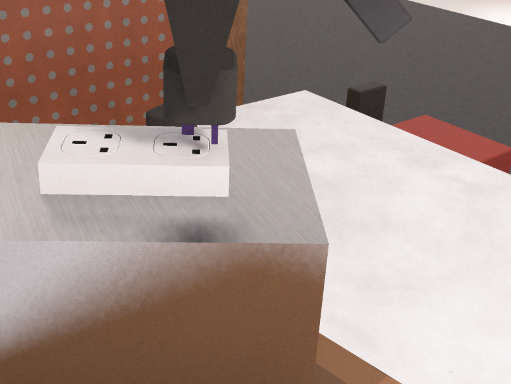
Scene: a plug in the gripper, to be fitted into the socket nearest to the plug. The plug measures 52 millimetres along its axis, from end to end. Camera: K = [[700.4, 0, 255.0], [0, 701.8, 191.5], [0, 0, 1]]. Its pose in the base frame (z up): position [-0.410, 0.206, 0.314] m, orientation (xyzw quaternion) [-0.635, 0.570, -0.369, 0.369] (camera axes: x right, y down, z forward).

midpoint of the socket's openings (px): (181, 144)
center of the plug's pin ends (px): (199, 134)
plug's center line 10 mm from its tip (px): (199, 120)
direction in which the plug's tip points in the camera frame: [-0.06, 0.85, 0.52]
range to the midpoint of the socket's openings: 45.8 cm
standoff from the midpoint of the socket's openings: 8 mm
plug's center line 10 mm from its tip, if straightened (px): (199, 119)
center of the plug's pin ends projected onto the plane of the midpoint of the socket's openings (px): (199, 144)

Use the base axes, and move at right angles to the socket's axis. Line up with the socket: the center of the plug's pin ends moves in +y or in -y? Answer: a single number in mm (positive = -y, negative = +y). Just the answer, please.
-11

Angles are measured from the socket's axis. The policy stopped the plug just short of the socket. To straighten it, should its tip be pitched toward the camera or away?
Its tip should be pitched toward the camera.

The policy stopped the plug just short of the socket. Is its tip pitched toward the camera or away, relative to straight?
Its tip is pitched away from the camera.

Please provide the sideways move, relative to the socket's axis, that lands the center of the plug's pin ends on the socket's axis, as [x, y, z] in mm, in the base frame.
[-1.5, 11.4, 0.0]

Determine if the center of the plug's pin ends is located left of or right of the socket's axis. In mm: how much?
12 mm right

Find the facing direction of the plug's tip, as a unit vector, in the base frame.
[0.07, 0.01, -1.00]

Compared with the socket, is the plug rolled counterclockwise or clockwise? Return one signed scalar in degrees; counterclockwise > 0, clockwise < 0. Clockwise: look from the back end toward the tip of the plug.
0
